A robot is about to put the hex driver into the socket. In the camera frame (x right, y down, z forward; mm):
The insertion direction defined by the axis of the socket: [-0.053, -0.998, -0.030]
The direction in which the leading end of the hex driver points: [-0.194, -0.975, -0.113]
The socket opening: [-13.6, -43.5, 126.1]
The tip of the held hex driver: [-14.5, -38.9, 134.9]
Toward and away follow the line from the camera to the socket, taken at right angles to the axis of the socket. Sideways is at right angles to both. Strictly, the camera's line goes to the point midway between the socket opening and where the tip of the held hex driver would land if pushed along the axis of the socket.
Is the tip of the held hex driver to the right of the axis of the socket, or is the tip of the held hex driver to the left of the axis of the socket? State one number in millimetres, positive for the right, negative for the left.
0

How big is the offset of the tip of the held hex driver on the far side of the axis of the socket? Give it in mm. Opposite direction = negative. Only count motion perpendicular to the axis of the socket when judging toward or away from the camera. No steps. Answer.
9

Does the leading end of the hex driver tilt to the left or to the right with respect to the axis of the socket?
left

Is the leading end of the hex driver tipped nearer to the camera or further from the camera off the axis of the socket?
nearer
